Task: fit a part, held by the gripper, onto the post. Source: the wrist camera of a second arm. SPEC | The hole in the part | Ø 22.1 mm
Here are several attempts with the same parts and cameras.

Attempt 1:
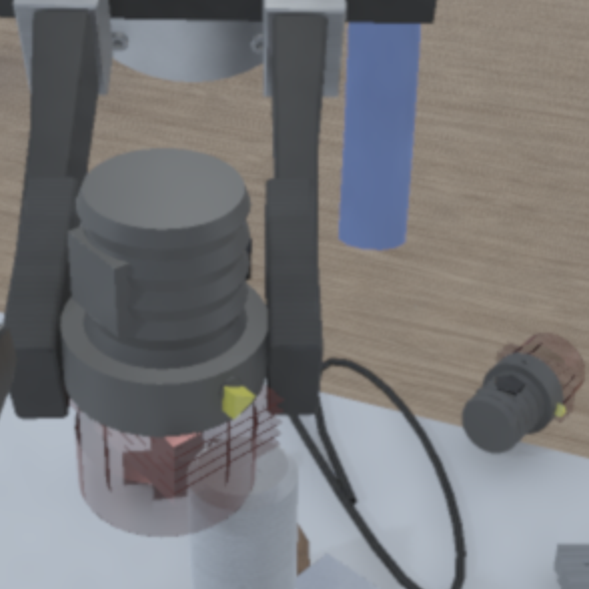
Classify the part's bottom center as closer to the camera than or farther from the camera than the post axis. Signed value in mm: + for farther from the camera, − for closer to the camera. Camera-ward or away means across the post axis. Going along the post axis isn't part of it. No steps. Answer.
-6.8
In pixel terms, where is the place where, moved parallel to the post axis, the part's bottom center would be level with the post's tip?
(169, 492)
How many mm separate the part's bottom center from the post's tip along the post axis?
4.8 mm

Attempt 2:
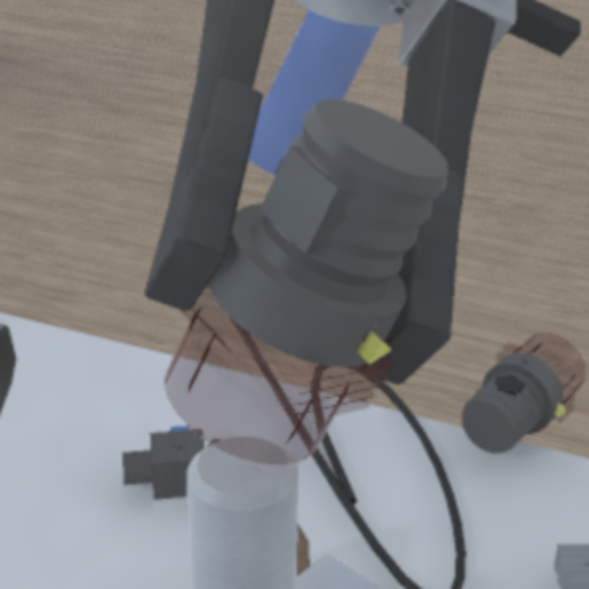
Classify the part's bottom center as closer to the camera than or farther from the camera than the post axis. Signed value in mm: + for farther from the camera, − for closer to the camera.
3.6
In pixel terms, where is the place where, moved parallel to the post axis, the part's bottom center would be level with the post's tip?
(243, 452)
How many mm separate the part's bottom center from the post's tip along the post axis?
11.0 mm

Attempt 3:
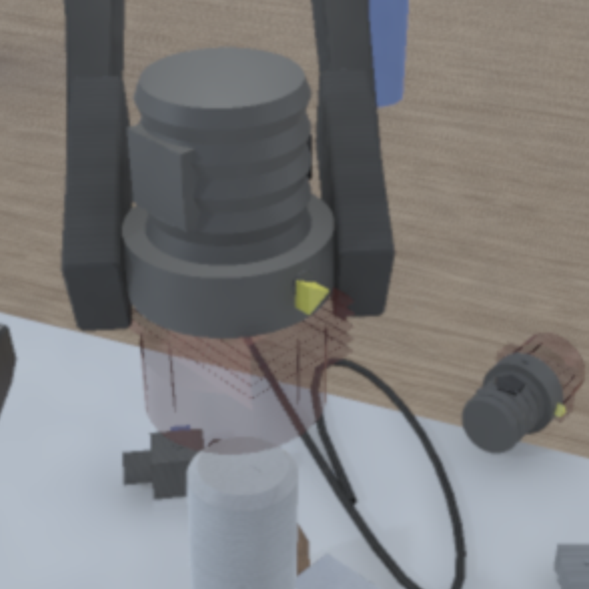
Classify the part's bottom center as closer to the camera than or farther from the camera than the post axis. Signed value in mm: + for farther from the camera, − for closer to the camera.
-7.2
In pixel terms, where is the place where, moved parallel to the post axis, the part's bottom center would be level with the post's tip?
(237, 490)
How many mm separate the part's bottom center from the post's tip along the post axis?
21.2 mm
